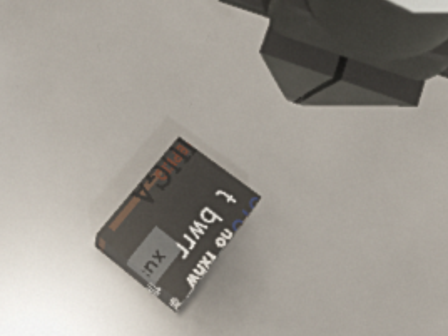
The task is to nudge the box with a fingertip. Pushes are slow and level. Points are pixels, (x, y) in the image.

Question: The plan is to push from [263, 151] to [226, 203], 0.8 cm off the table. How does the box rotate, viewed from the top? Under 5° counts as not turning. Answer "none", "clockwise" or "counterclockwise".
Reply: clockwise
